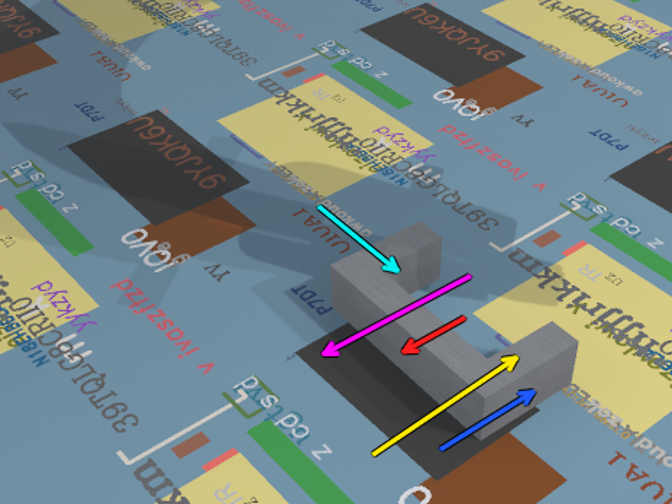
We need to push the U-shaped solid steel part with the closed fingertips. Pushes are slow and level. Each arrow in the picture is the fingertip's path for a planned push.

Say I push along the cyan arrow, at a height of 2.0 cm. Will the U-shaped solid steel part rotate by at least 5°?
No.
